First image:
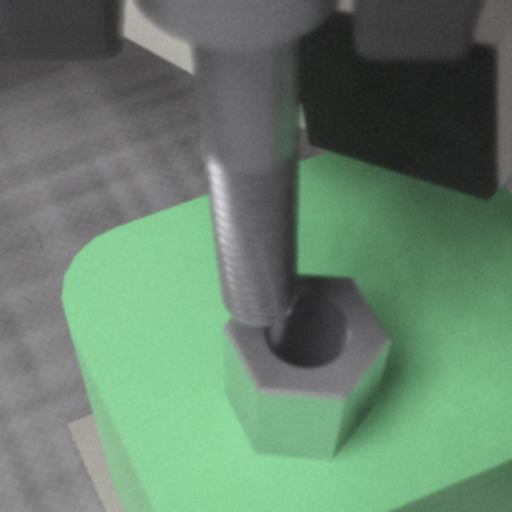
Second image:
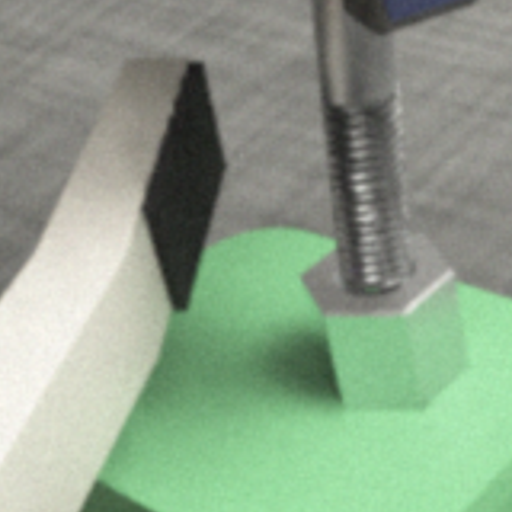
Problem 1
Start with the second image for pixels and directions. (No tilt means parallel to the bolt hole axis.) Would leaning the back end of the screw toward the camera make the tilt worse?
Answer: Yes
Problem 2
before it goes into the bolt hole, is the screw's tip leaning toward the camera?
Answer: no
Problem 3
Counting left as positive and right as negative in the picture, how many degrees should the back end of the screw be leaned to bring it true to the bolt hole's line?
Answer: 4°
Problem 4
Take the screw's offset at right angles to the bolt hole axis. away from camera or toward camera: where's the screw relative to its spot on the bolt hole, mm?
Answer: toward camera, 5 mm
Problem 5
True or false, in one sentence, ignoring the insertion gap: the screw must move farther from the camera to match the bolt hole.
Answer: True, it must move farther from the camera.
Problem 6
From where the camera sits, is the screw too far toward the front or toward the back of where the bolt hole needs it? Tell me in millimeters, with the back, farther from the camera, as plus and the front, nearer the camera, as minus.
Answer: -5 mm
